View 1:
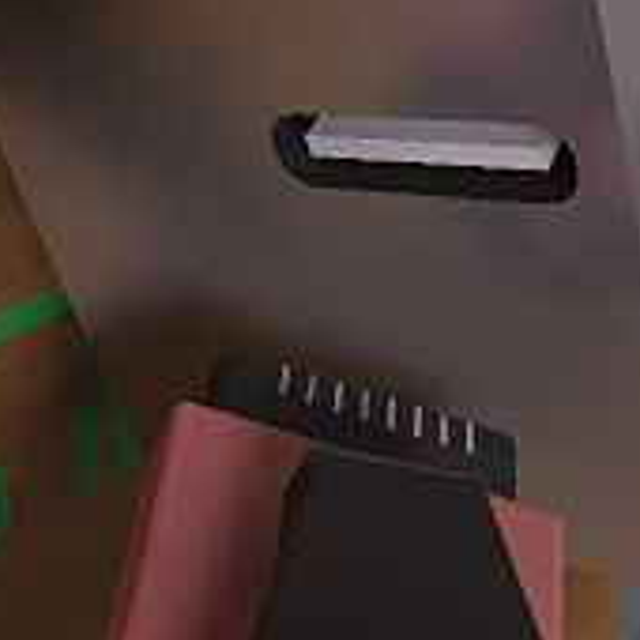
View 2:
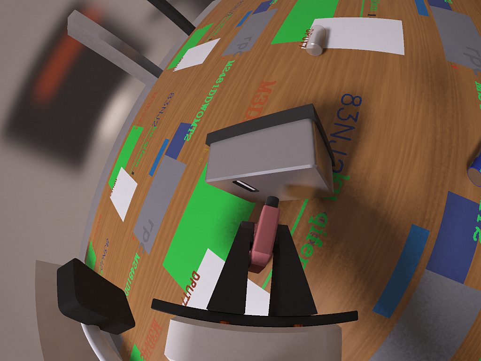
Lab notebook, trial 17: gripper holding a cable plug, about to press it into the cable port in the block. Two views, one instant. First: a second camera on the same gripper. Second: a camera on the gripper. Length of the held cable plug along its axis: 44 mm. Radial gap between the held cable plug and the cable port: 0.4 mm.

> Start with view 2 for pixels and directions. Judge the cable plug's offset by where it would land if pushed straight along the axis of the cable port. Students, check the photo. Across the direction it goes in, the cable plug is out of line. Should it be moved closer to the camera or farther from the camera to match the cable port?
Farther

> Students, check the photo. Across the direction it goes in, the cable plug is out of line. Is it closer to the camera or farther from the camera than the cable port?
Closer

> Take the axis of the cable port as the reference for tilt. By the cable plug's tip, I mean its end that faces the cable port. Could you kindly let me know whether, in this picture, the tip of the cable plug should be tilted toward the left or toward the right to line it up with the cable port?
The tip should be tilted toward the left.

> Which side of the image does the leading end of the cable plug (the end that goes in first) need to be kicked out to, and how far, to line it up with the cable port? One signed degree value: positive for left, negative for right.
9°

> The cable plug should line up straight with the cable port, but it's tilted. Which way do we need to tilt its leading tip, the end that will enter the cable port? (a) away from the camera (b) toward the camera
b

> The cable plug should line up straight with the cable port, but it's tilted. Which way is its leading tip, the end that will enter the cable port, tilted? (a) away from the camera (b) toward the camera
a

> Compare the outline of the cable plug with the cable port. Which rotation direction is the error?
Clockwise

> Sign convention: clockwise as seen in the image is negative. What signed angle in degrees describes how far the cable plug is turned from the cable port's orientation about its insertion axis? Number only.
-34

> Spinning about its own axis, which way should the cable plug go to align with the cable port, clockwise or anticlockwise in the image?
It should go anticlockwise.

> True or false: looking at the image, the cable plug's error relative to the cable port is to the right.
True

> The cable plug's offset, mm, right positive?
17 mm
